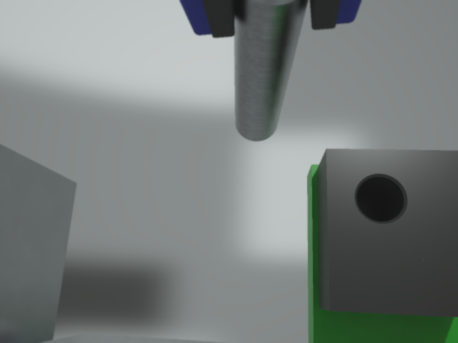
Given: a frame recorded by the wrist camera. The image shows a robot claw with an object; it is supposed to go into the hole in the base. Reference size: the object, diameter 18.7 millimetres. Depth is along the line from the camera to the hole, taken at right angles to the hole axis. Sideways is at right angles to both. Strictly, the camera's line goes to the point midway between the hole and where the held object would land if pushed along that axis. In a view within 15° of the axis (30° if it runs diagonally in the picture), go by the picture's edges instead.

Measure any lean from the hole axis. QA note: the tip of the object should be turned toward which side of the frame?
Right
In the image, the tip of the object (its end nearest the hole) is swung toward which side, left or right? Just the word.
left
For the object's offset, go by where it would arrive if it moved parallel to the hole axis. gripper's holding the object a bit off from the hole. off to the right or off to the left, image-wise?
to the left
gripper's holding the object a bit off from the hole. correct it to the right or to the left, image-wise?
to the right
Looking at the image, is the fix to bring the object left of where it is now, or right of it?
The fix is to bring it right.
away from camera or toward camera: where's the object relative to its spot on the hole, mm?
away from camera, 11.0 mm
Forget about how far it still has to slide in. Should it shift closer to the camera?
Yes
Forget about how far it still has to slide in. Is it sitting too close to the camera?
No
